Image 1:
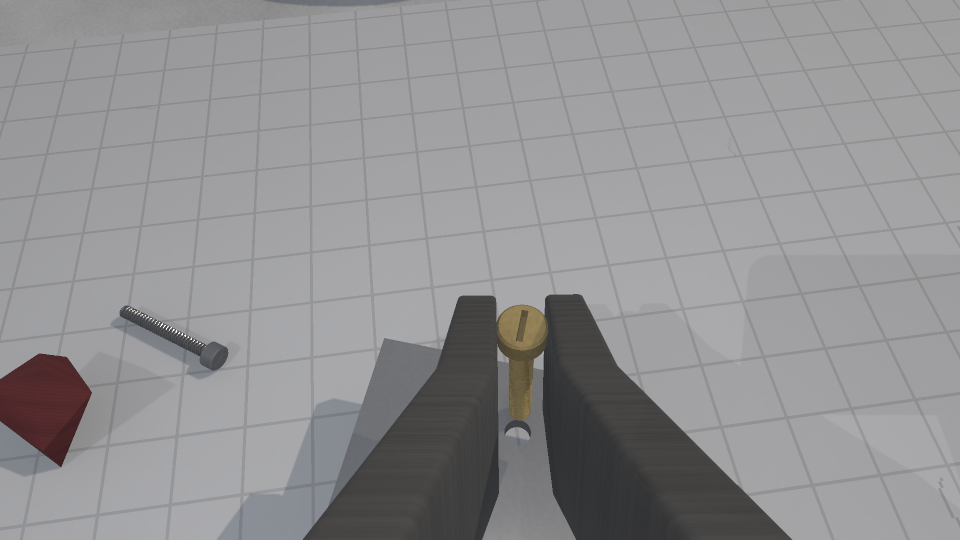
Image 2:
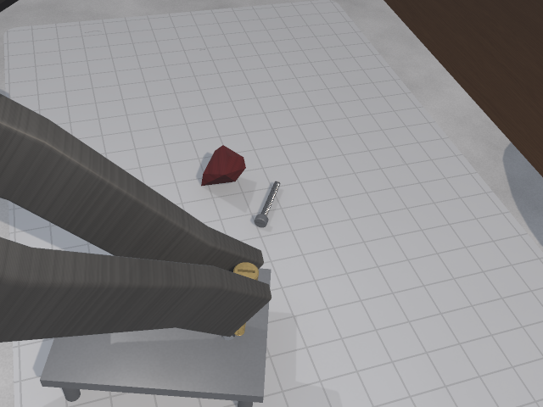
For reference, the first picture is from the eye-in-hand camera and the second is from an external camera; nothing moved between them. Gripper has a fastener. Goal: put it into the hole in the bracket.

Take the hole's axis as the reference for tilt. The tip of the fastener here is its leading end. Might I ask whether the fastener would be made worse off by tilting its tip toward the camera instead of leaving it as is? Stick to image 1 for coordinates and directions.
Yes
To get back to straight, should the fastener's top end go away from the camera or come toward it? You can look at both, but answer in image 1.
Toward
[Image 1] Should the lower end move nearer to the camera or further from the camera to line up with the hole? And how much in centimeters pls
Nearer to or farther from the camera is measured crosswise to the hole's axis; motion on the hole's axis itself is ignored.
0.4 cm nearer
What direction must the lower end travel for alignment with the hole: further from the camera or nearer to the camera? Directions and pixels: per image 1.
nearer
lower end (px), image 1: (519, 411)
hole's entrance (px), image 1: (517, 432)
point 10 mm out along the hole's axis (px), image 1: (519, 413)
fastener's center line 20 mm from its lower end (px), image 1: (521, 360)
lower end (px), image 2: (238, 331)
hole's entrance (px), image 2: (228, 334)
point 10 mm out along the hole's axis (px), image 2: (228, 316)
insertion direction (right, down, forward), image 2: [-0.07, 0.71, 0.70]
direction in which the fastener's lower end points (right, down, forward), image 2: [-0.11, 0.72, 0.68]
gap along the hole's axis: 0.2 cm
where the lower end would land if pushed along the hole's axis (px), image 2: (238, 333)
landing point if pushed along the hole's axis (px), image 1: (519, 414)
